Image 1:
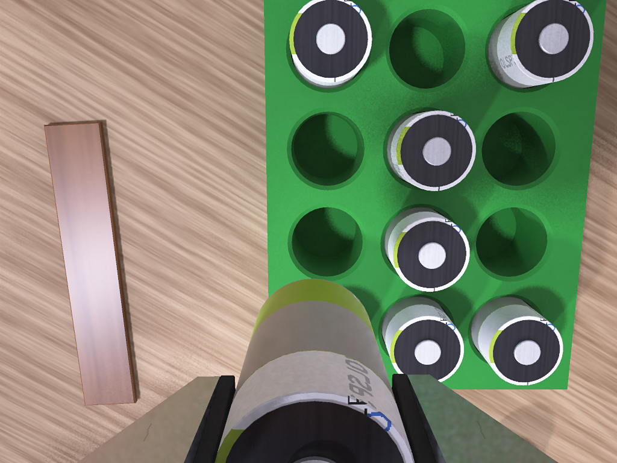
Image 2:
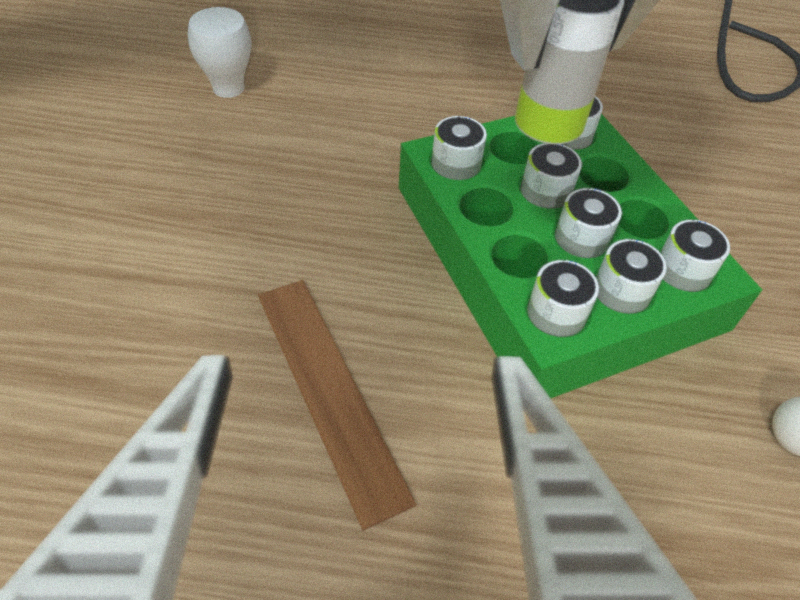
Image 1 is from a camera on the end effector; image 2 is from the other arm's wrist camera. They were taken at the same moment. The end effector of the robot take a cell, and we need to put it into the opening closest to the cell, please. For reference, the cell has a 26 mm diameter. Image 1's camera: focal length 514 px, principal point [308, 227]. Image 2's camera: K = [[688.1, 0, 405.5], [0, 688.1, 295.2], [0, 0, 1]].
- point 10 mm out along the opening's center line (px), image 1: [328, 249]
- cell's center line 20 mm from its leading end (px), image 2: [561, 75]
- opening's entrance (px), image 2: [520, 253]
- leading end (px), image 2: [549, 122]
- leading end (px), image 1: [312, 334]
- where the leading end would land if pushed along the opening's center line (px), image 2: [512, 261]
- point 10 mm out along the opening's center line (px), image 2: [524, 239]
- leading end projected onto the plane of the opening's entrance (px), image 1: [312, 251]
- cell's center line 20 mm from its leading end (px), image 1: [313, 376]
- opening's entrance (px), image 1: [327, 243]
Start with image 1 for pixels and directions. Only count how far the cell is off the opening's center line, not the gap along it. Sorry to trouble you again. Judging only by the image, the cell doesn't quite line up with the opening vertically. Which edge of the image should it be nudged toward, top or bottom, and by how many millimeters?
Top, 3 mm
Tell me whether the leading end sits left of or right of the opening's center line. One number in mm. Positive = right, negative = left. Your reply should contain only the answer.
-6
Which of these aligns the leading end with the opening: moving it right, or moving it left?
right
